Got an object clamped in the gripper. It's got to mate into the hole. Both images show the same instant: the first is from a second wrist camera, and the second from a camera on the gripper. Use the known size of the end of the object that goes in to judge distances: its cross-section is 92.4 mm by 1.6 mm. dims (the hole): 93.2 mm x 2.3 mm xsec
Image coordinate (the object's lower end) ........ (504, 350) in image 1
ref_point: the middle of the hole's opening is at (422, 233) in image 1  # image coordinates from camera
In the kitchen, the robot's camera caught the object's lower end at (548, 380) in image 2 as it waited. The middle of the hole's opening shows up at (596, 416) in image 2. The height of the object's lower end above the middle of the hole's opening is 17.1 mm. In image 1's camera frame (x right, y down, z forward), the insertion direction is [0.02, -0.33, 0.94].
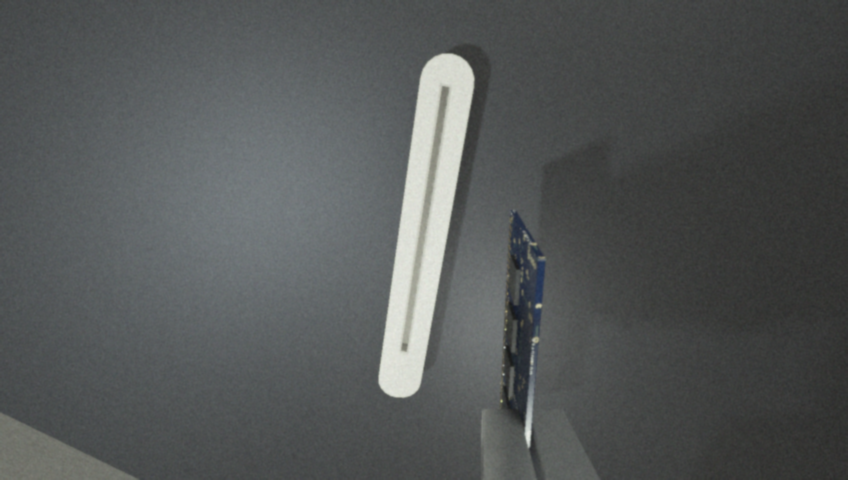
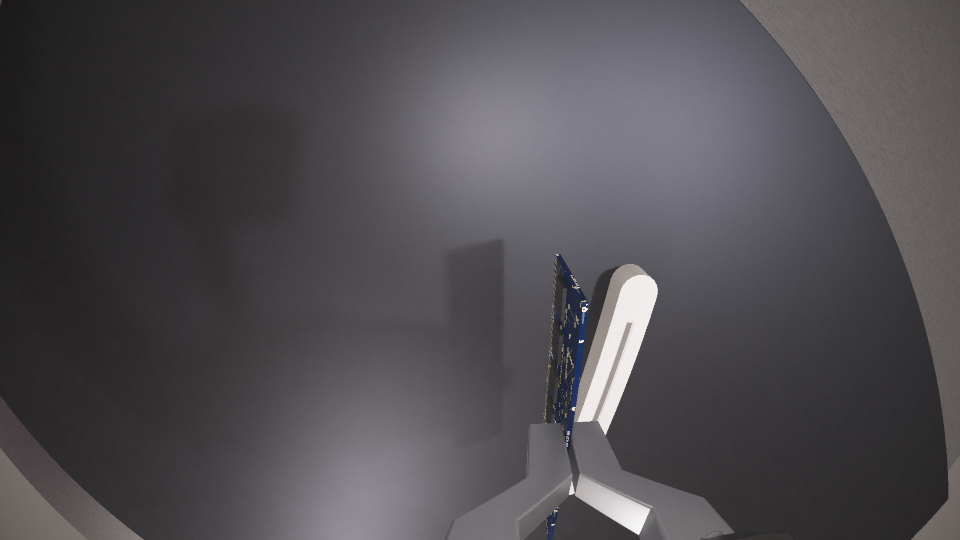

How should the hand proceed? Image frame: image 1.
Roll the object 9.4° clockwise, as seen from its tail end. Shift the object 21.8 mm left and 36.3 mm to the near side. Then push it straight in.
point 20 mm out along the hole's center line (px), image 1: (420, 256)
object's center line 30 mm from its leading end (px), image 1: (522, 420)
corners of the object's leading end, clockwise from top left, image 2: (554, 260), (559, 260), (542, 464), (538, 464)
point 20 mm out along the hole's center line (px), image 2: (607, 447)
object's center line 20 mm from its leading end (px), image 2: (557, 416)
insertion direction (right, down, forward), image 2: [0.01, -0.33, 0.94]
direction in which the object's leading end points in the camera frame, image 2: [0.01, -0.33, 0.94]
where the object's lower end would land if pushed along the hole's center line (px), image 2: (543, 354)
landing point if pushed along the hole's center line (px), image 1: (497, 322)
